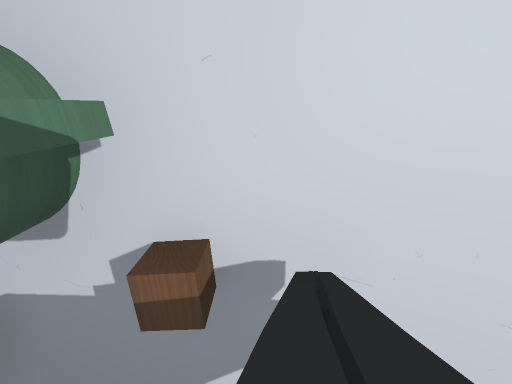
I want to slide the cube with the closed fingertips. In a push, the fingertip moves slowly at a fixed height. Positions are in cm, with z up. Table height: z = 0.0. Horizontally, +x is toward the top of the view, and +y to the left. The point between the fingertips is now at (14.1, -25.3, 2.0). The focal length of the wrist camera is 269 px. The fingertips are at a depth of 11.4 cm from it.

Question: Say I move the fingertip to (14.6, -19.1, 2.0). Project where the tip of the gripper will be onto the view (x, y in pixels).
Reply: (165, 272)

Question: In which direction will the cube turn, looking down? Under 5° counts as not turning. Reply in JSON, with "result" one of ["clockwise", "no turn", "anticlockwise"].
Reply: {"result": "anticlockwise"}

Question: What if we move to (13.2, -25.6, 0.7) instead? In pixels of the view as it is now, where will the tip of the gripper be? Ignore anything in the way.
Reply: (313, 284)
